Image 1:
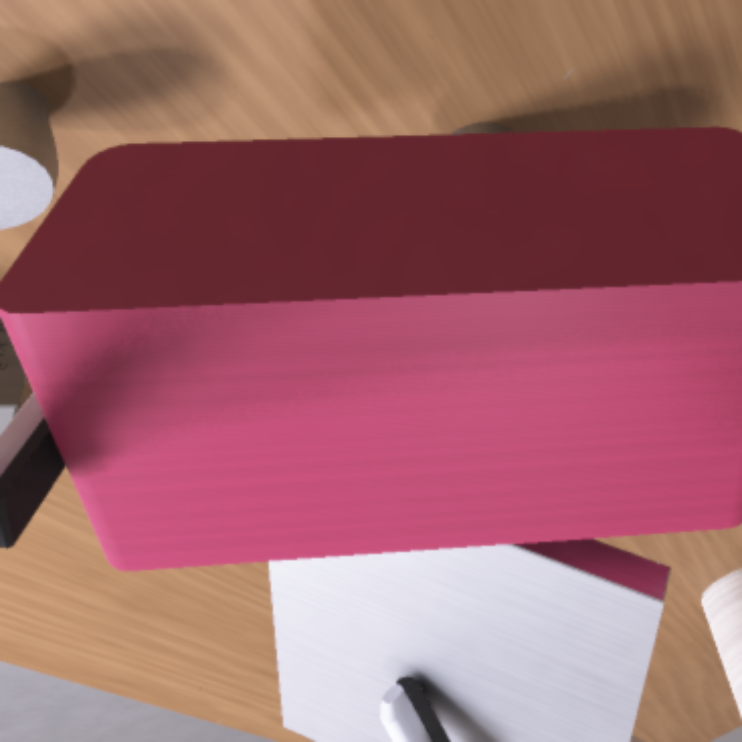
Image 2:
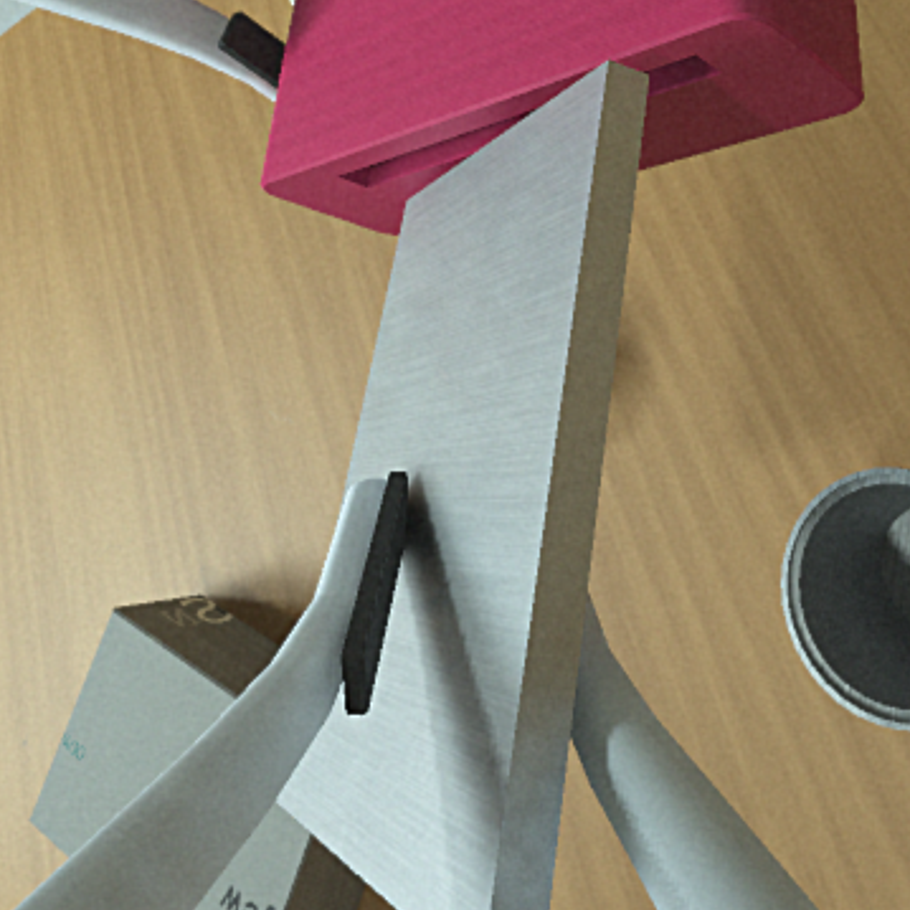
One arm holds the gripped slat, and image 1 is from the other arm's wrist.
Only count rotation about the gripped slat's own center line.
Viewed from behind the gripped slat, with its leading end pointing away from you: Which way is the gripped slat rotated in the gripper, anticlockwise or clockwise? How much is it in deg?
28° clockwise
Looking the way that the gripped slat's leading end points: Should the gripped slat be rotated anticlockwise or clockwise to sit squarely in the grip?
anticlockwise
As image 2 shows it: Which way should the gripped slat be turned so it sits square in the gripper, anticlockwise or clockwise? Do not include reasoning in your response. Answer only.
anticlockwise
